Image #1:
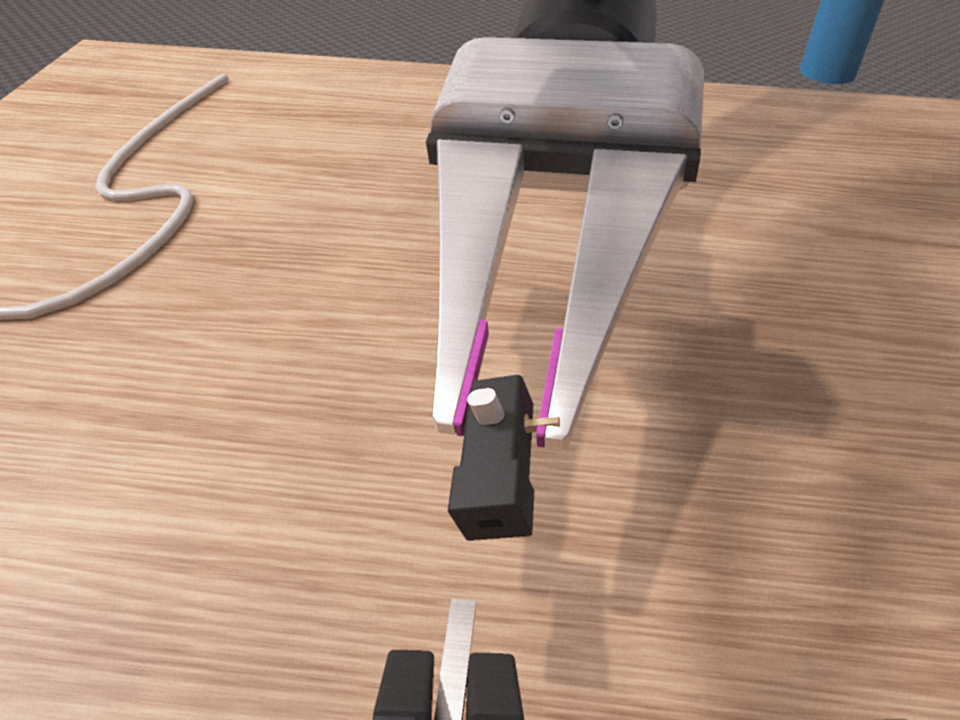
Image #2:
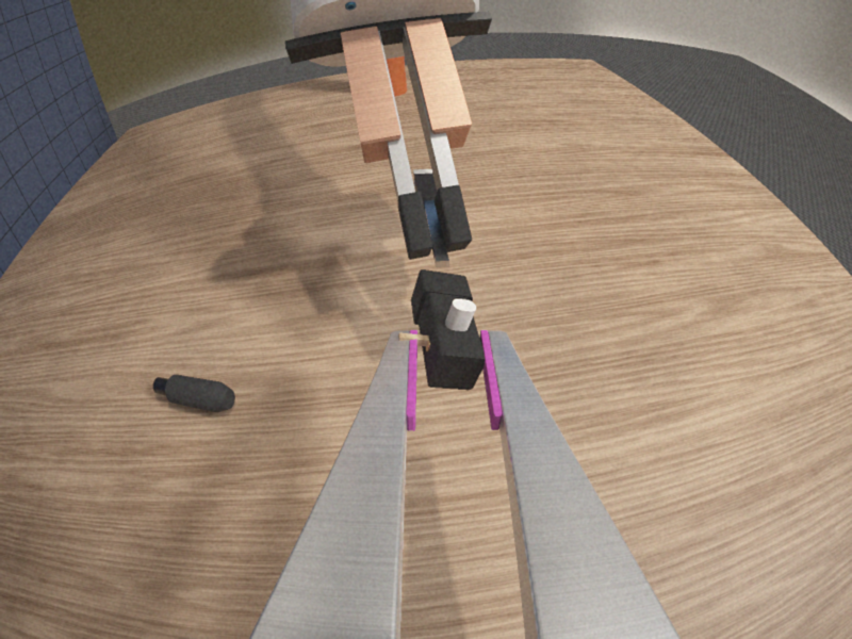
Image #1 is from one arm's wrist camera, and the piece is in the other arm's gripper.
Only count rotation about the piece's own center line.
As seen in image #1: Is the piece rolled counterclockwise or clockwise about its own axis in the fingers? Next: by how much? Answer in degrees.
15° counterclockwise
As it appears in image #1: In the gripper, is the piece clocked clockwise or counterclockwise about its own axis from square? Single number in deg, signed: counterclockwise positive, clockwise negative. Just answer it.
15
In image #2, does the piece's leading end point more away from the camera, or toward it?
Away
